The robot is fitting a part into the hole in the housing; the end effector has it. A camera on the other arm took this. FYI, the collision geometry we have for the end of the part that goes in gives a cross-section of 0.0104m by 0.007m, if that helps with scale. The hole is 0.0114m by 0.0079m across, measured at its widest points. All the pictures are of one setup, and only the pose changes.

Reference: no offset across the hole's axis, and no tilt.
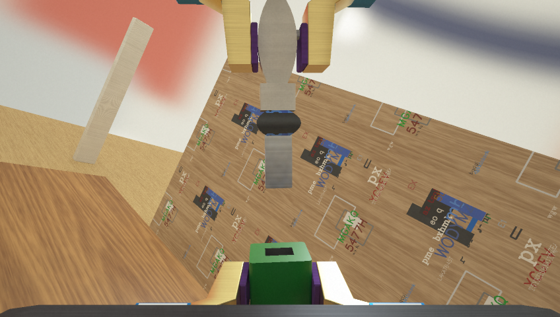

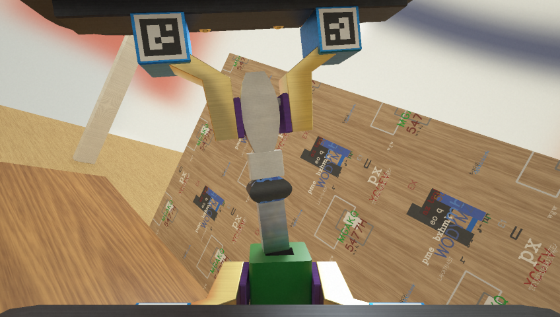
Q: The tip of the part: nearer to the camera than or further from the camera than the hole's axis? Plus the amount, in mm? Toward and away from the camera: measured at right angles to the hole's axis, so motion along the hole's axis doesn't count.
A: Further, 1 mm
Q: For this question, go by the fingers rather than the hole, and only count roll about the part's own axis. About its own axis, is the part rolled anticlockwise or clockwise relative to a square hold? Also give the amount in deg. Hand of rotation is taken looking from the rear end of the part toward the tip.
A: 0.0°
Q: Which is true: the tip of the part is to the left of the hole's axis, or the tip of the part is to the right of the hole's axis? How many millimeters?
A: Left, 1 mm
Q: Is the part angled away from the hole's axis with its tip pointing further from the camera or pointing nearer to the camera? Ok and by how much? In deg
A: Further, 0.3°
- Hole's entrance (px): [279, 251]
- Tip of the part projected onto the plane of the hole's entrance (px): [275, 250]

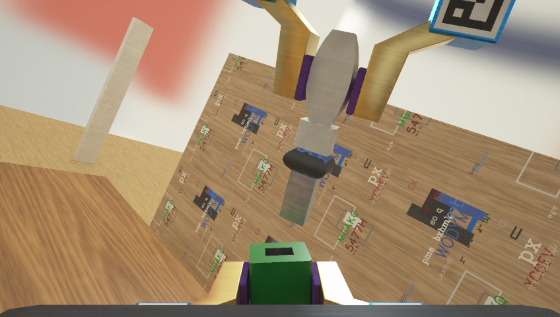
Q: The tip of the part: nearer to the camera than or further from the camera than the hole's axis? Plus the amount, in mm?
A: 0 mm
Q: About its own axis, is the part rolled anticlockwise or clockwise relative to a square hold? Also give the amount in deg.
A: Clockwise, 4.7°
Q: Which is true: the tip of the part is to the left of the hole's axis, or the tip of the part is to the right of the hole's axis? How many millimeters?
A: Right, 6 mm
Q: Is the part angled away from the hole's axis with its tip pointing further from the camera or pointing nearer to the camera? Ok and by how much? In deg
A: Further, 14.8°
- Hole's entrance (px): [279, 251]
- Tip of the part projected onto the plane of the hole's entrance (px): [294, 251]

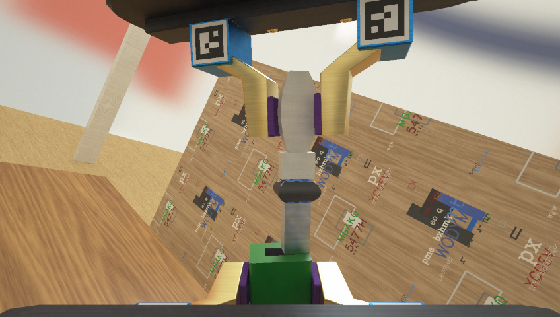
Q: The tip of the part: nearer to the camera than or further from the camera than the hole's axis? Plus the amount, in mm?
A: 0 mm
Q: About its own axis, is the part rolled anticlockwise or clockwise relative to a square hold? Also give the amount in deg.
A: Anticlockwise, 27.3°
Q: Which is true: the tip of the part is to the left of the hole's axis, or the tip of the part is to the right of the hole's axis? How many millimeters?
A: Right, 7 mm
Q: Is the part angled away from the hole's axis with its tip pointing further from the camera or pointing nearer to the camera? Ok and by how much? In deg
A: Further, 0.5°
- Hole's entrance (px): [279, 251]
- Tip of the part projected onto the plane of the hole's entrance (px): [295, 251]

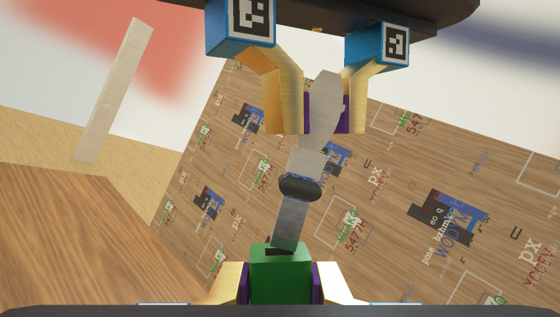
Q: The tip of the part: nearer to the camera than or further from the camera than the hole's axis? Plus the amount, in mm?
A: Nearer, 1 mm
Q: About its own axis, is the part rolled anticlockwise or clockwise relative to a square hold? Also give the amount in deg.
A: Clockwise, 28.3°
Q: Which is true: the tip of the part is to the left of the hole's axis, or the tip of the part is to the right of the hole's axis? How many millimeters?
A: Right, 1 mm
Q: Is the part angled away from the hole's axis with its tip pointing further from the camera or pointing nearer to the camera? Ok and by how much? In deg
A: Nearer, 0.7°
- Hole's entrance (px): [279, 251]
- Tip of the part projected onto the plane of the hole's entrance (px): [282, 252]

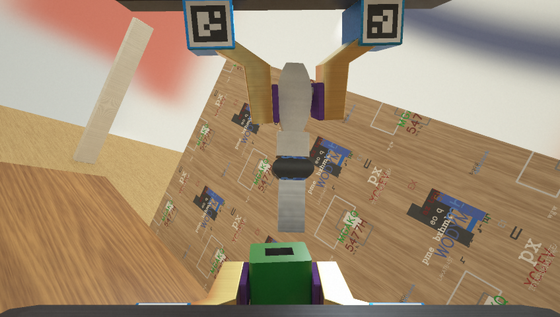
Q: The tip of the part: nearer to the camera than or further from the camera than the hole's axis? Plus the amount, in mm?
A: Nearer, 1 mm
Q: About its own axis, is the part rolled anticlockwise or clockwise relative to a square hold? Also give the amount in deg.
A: Clockwise, 2.7°
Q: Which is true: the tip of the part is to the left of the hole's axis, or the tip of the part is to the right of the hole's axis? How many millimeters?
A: Right, 5 mm
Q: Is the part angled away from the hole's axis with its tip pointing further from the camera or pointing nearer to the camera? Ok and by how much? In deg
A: Nearer, 13.5°
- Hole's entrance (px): [279, 251]
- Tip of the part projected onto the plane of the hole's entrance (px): [290, 252]

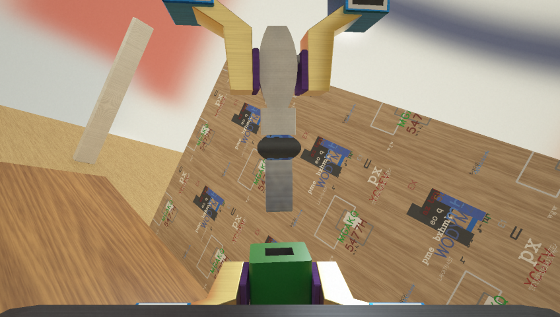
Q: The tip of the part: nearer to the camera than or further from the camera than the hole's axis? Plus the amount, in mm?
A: 0 mm
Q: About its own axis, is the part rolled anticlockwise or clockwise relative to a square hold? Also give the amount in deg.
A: Clockwise, 4.3°
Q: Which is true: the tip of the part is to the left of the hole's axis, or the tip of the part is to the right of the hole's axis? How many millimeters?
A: 0 mm
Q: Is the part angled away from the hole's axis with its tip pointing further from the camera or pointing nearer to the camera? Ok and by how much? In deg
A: Nearer, 0.1°
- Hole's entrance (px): [279, 251]
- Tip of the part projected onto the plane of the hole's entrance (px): [279, 251]

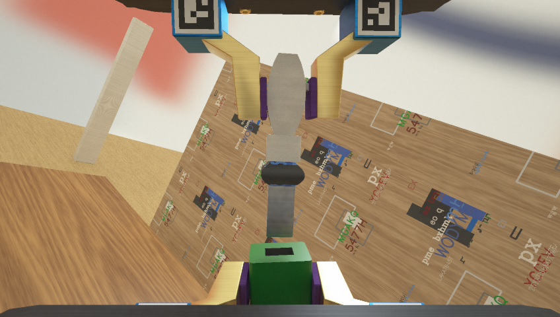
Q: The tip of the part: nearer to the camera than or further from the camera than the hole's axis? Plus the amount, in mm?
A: 0 mm
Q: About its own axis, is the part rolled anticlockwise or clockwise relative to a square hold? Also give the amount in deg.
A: 0.0°
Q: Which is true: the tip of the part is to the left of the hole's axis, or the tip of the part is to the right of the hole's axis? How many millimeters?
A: 0 mm
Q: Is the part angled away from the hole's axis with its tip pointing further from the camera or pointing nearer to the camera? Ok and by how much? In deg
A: Further, 0.3°
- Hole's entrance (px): [279, 251]
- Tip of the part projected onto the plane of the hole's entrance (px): [279, 251]
